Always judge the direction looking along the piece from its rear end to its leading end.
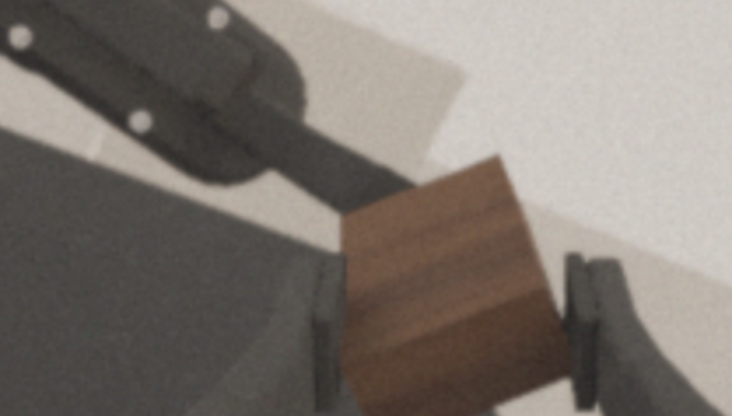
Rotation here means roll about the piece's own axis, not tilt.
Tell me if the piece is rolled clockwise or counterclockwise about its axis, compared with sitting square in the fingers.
Counterclockwise

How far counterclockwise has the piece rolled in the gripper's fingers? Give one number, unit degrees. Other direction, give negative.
22
